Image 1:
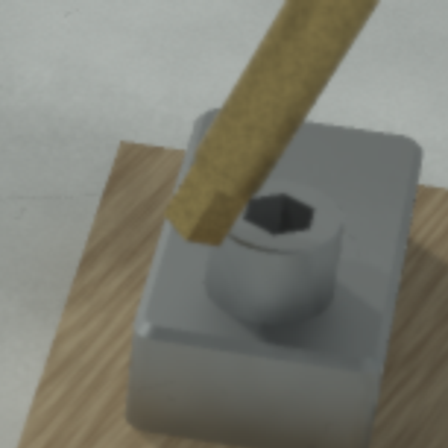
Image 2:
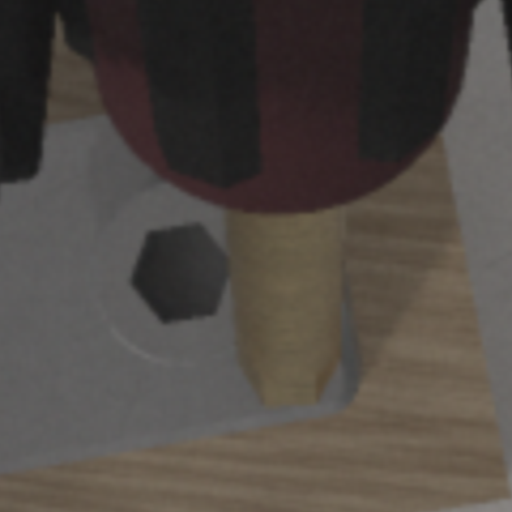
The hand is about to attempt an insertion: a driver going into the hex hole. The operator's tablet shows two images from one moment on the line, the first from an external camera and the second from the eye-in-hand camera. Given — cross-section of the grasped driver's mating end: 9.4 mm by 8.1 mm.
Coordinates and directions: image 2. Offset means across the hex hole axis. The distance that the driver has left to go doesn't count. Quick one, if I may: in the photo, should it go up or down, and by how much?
Up, 8 mm

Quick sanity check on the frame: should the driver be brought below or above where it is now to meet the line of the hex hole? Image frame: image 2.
Above

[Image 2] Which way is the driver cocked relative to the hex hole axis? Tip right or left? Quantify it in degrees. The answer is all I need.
left, 3.0°

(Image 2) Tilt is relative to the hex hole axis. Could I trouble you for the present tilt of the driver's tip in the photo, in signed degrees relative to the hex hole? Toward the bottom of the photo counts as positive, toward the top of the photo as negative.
+21.1°

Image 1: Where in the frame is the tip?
[195, 222]

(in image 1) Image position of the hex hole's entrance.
[279, 214]

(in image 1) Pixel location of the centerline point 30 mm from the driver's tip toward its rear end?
[300, 52]

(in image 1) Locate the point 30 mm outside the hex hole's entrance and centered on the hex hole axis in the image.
[308, 4]

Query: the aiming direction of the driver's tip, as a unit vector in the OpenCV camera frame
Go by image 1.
[-0.32, 0.54, 0.78]

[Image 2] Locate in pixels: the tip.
[289, 363]

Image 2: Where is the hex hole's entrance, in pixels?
[181, 272]

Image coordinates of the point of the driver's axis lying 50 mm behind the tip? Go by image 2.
[283, 153]

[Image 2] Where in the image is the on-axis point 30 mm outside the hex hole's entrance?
[140, 284]

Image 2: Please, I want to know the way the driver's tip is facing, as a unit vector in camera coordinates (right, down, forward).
[0.01, 0.51, 0.86]

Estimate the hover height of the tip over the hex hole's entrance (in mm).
3 mm

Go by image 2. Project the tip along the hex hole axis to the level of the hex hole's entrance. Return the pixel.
[290, 361]

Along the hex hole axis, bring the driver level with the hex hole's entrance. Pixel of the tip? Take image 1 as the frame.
[193, 239]
